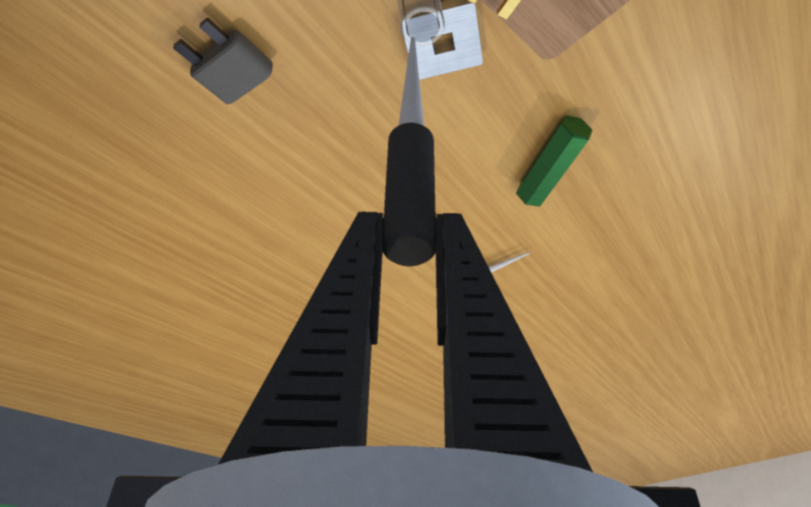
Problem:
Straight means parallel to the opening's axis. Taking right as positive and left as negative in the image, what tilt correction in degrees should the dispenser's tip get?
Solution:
-5°
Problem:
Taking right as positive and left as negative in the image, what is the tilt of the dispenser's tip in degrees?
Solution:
5°
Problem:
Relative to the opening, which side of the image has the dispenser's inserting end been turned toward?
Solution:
Right
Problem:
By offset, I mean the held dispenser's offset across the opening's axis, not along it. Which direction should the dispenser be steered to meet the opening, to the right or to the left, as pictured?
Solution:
It should be steered to the right.
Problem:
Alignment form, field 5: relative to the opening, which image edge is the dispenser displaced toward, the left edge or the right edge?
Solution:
Left edge
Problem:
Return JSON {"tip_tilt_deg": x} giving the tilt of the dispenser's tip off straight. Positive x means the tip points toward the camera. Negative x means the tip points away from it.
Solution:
{"tip_tilt_deg": -7}
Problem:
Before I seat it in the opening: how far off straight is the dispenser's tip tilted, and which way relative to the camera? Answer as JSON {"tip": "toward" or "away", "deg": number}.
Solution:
{"tip": "away", "deg": 7}
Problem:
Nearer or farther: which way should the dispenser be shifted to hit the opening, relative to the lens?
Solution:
Farther
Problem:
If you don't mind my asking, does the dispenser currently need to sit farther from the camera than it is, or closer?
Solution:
farther
